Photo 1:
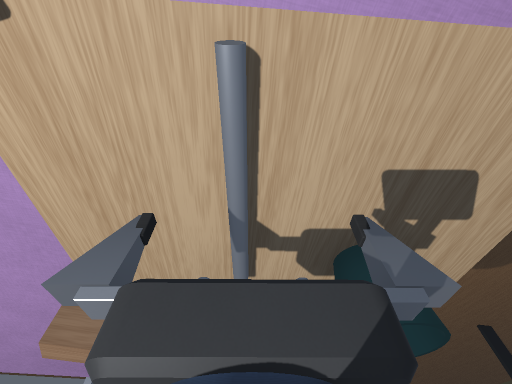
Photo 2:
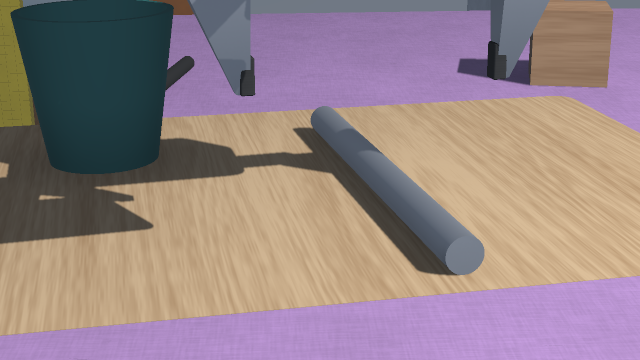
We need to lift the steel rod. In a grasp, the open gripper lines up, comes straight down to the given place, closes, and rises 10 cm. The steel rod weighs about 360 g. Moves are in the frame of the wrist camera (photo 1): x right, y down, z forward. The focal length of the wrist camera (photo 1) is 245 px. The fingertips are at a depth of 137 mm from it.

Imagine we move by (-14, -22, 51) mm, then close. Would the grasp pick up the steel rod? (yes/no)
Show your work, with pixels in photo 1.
Open fingertips: (165, 182) and (307, 183)
Their height above the table: 7 mm
Way in: clear.
The fingers overlap it by 10 mm from their tips.
Width at the pads: 15 mm
Once gripped, the pads press on it head-on.
Weight: about 360 g
Center of mass: (237, 200), 17 mm horizontally from the middle of where it's gripped
The pads can hold that.
Answer: yes
